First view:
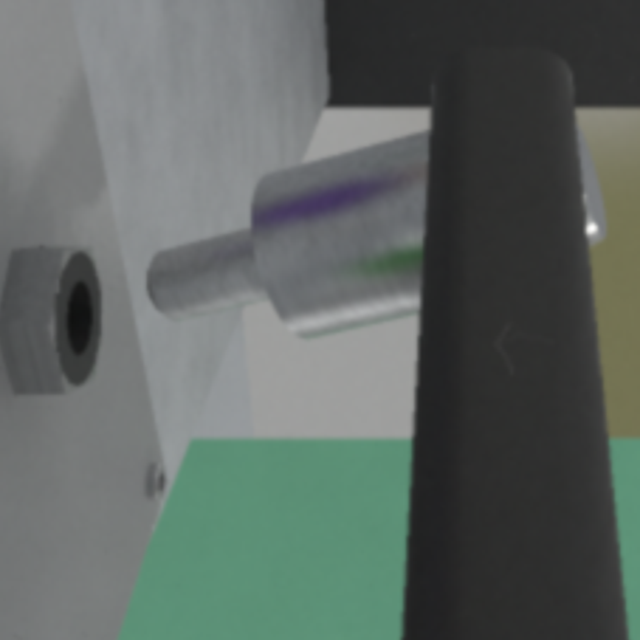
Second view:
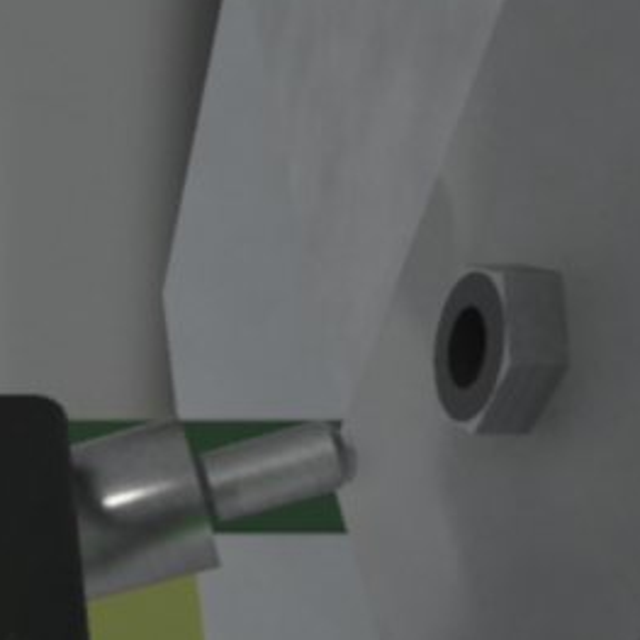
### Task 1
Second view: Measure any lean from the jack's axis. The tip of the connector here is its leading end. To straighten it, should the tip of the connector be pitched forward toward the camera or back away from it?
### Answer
The tip should be pitched back away from the camera.

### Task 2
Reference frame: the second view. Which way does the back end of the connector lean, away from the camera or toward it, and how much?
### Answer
Away from the camera, 10 degrees.

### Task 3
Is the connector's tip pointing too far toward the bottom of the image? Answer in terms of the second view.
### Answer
No

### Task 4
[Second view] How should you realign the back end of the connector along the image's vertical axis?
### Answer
Tilt it up

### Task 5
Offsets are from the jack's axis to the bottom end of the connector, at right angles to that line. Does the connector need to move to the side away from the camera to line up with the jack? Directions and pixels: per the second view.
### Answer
No

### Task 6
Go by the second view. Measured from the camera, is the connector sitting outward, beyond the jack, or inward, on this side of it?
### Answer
Outward

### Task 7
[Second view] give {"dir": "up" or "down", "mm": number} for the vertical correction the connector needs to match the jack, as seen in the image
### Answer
{"dir": "up", "mm": 7.6}

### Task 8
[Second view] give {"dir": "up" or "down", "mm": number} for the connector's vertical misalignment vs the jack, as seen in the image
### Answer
{"dir": "down", "mm": 7.6}

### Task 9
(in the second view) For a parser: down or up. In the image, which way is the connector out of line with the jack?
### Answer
down
